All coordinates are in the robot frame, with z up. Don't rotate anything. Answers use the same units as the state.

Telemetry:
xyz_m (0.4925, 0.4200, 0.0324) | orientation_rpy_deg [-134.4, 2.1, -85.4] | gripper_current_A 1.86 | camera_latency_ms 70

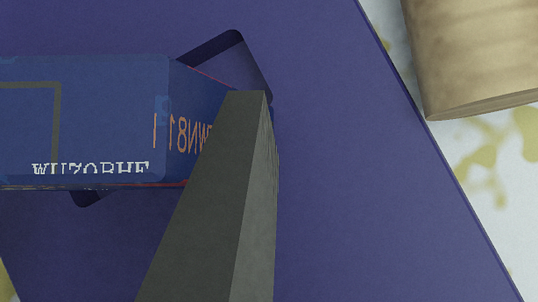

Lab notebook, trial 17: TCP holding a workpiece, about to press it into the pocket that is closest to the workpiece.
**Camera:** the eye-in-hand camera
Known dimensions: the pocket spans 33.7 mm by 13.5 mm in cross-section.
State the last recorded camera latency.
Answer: 70 ms
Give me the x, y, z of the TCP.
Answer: (0.4925, 0.4200, 0.0324)
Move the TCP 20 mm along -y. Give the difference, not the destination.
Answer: (0.0000, -0.0200, 0.0000)
